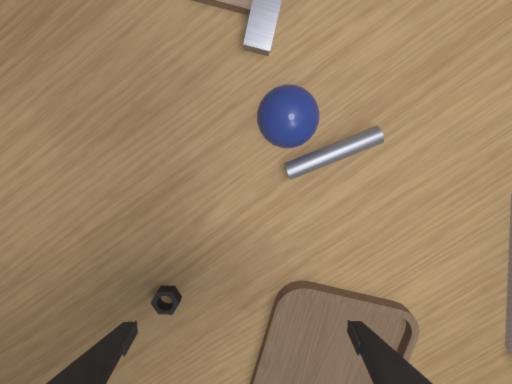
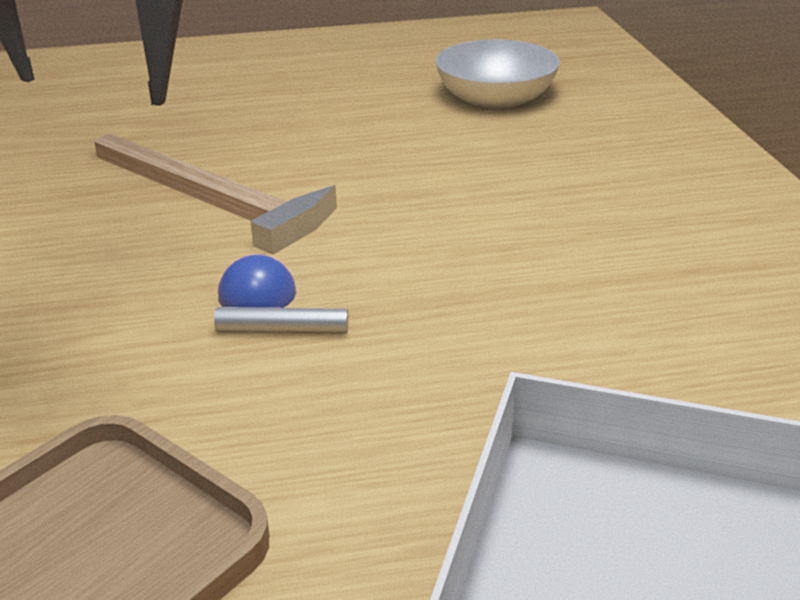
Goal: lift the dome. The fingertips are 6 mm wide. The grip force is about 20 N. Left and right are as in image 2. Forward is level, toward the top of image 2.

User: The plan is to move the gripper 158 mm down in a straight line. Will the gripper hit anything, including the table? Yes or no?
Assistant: No
